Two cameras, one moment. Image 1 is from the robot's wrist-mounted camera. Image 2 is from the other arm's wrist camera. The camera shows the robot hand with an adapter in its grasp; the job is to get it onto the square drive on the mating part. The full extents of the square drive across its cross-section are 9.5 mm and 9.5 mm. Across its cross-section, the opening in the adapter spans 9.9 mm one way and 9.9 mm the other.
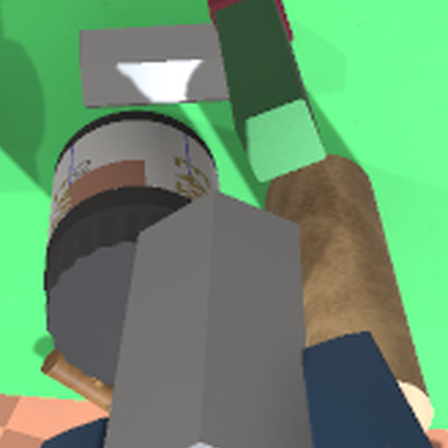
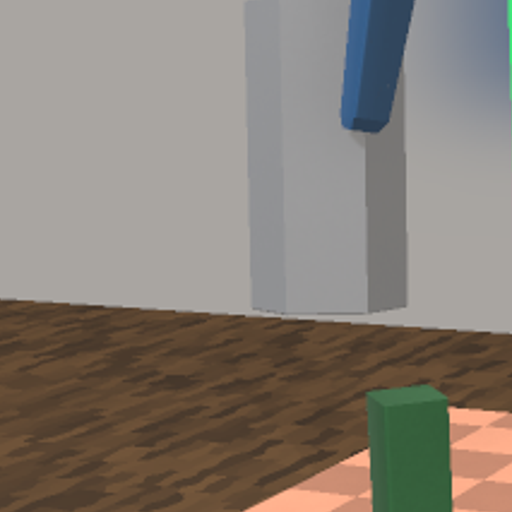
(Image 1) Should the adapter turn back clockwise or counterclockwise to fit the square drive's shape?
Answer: clockwise

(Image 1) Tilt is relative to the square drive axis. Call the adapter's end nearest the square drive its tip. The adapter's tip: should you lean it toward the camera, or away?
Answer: toward

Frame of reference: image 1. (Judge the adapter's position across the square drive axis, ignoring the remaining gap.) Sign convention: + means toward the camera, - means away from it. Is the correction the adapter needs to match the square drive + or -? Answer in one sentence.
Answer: The correction is +.

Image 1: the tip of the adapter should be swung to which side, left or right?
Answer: left

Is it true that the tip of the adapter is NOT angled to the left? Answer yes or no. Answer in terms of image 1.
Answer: yes

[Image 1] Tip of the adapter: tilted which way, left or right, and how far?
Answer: 5° to the right

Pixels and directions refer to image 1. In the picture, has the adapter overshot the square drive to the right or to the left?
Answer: It has overshot to the left.
